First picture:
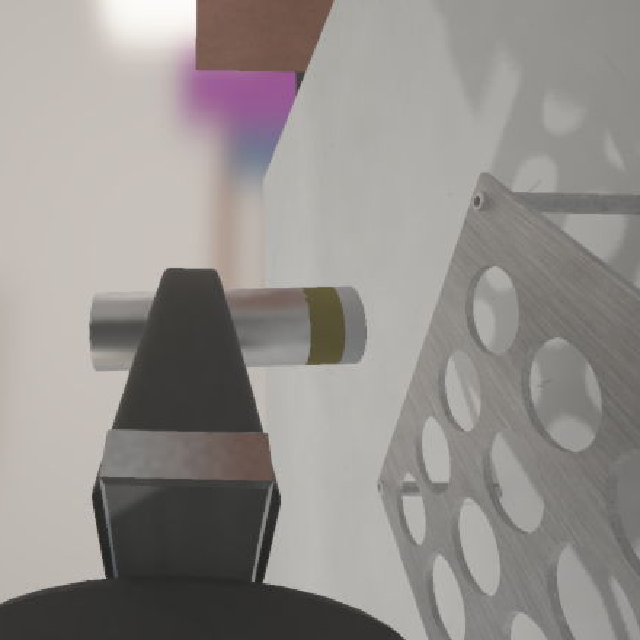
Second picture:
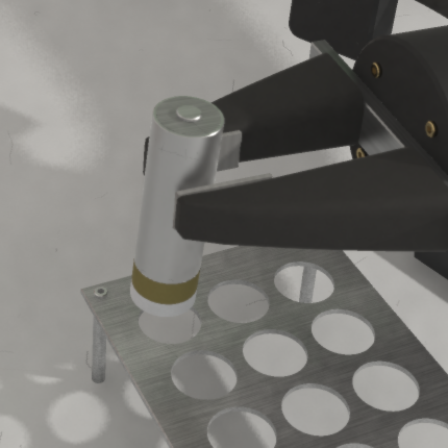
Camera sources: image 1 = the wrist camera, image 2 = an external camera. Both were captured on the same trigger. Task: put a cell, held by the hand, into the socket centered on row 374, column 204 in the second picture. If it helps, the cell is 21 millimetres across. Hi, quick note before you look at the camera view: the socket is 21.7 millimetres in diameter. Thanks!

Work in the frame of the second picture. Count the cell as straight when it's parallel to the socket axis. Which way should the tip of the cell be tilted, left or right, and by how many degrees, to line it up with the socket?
Right, 3 degrees
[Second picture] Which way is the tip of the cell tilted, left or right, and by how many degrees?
Left, 3 degrees
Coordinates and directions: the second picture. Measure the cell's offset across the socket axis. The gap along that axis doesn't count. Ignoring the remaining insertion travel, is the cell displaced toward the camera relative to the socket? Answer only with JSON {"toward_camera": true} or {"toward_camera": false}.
{"toward_camera": false}
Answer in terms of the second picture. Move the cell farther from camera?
No
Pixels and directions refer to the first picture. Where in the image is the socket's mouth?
[457, 389]
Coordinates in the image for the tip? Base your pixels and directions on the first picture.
[352, 324]
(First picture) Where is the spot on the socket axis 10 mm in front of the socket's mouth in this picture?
[420, 388]
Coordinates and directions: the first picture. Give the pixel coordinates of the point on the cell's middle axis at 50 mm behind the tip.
[169, 329]
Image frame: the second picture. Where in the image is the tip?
[162, 294]
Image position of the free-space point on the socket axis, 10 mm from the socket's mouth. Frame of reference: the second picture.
[206, 352]
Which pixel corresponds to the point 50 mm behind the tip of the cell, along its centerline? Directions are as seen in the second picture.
[180, 170]
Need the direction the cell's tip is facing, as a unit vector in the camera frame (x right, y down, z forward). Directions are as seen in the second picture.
[-0.10, 0.83, 0.54]
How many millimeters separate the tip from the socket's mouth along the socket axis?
27.6 mm
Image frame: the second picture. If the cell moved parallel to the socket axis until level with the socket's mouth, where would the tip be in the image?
[158, 356]
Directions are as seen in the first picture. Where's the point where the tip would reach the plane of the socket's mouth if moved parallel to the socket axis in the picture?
[454, 326]
